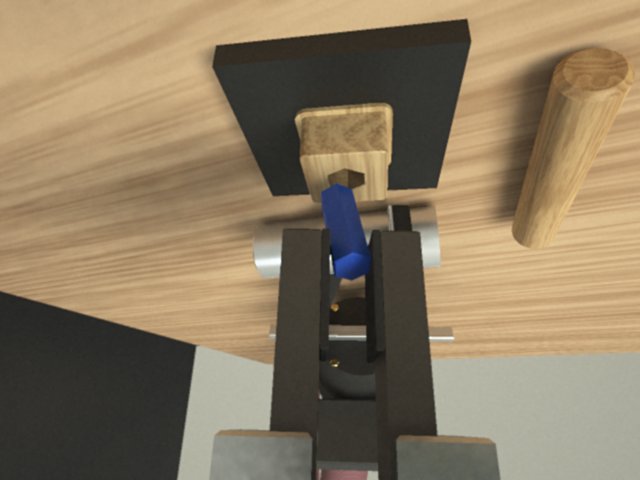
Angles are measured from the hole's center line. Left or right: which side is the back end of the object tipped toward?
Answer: Right
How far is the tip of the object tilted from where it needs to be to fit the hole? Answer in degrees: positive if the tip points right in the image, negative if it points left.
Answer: -9°
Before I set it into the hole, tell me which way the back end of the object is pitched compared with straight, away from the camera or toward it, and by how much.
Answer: Toward the camera by 21°
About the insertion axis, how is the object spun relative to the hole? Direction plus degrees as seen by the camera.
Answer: CW 8°
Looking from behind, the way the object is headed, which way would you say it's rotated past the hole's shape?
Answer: Clockwise.
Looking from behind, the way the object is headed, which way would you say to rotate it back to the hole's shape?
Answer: Counterclockwise.
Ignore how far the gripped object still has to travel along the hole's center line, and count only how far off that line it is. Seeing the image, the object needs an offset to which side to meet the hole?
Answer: The right
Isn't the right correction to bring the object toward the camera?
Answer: Yes
